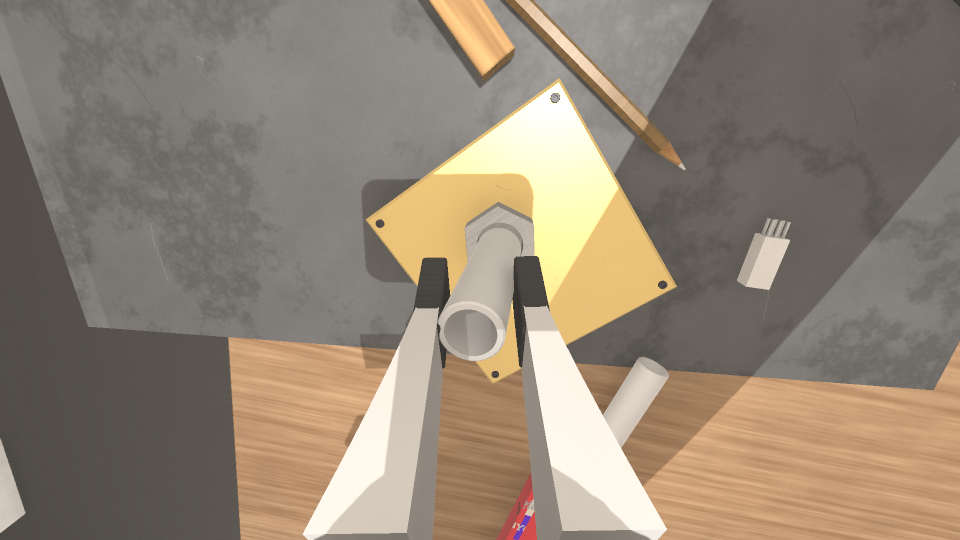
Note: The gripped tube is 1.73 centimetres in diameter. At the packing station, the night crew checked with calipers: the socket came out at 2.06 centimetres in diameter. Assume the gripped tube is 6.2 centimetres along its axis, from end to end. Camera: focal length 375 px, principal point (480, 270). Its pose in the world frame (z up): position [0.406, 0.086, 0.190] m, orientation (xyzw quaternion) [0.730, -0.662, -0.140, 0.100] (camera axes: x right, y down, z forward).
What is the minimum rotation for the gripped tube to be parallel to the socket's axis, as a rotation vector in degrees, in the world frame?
[5, 4, 0]

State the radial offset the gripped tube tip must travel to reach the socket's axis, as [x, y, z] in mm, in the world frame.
[-3.6, -0.3, 0.0]

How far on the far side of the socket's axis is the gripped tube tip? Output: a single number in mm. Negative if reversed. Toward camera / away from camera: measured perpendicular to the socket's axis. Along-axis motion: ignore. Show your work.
Tip at (499, 248), socket at (499, 245)
Gap along the axis ≈ 17.7 mm
Pushed straight in, it lands at (500, 237)
Its miss has a component of 7.8 px toward the camera
Scale that way ≈ 2.19 px/mm
Offset = 7.8 / 2.19 = 3.6 mm
Final answer: -3.6

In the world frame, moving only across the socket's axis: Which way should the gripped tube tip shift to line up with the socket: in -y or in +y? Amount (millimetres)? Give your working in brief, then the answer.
Move right ≈ 0.2 mm, along [0.02, -1.00, 0.00]
Move away from the camera ≈ 3.6 mm, along [-1.00, -0.02, 0.00]
y: 0.2 × -1.0 + 3.6 × -0.02 = -0.3 mm
Final answer: -y, 0.3 mm

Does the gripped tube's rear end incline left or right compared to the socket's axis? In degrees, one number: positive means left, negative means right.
+5

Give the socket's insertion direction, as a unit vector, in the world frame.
[0.00, 0.00, -1.00]

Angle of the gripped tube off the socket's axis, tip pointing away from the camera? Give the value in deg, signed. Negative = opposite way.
-4

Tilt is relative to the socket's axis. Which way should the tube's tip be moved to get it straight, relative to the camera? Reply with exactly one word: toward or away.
away

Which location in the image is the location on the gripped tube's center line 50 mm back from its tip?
(478, 310)

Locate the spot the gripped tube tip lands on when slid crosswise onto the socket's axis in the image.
(498, 257)
